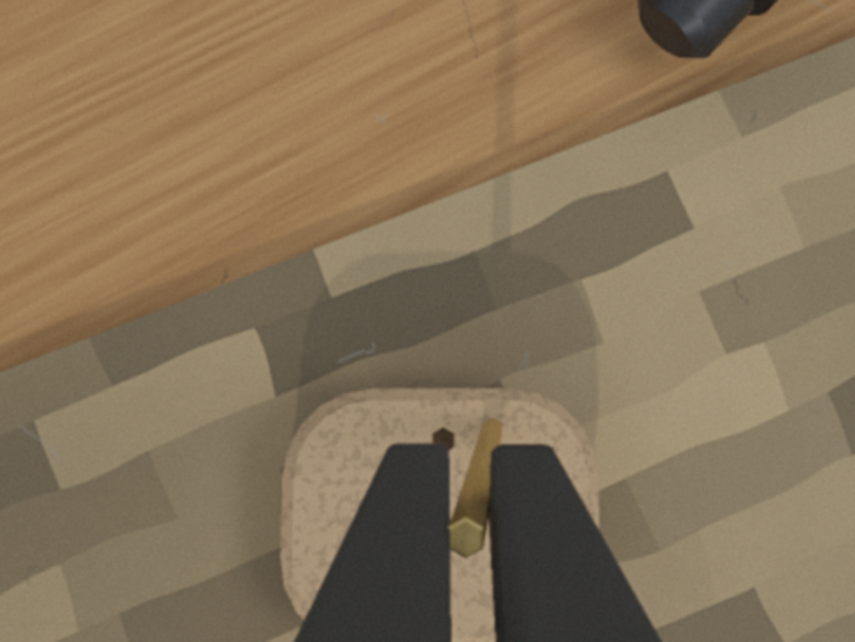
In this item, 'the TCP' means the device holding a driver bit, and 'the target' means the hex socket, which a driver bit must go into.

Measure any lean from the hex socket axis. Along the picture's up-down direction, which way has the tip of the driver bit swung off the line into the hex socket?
Upward
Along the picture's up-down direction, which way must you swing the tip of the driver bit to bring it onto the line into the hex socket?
Downward
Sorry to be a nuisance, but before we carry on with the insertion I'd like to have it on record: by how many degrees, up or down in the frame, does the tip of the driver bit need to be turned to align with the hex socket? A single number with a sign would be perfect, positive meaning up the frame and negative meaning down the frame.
-7.0°
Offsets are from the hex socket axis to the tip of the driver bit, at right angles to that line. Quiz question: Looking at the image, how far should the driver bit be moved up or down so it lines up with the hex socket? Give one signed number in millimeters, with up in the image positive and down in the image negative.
-1.6 mm
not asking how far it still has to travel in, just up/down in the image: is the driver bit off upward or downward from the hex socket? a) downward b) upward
b
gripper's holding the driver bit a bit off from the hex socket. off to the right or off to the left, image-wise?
to the right
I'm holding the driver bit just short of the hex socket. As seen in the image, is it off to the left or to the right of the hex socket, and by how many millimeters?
To the right, 6.8 mm
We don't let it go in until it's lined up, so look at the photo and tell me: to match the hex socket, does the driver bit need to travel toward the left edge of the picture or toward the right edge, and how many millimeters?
Toward the left edge, 6.8 mm
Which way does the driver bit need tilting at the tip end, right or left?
Left
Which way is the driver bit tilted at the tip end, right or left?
Right
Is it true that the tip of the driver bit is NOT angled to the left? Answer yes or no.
yes
